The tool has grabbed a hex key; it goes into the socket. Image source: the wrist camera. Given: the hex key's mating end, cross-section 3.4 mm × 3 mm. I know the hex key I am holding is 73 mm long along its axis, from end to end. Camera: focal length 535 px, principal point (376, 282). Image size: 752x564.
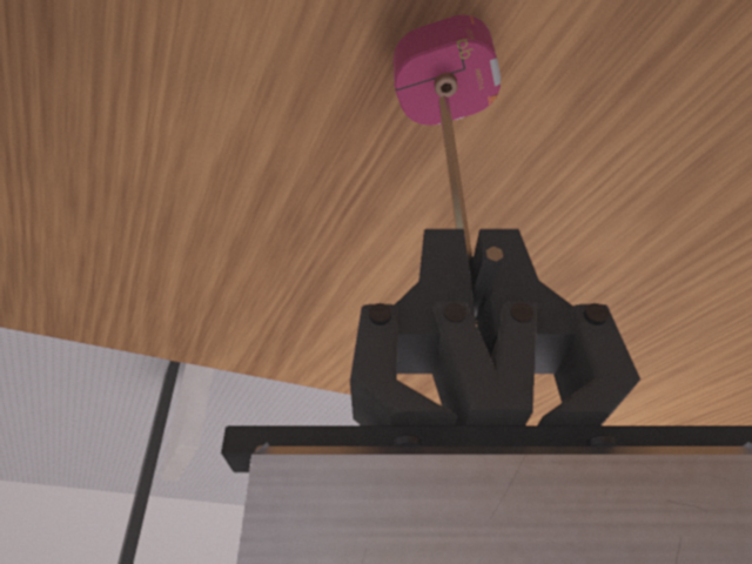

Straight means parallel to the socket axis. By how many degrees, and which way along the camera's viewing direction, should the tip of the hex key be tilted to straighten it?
6° away from the camera

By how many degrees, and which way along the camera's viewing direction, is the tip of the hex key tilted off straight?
6° toward the camera

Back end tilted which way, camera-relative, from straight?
Away from the camera.

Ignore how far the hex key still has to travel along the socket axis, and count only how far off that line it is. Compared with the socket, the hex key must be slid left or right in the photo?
Right

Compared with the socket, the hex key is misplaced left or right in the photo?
Left

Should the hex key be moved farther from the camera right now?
Yes

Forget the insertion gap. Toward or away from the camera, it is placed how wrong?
Too much toward the camera

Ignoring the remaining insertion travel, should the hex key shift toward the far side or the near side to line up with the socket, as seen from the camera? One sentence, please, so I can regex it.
It should shift toward the far side.
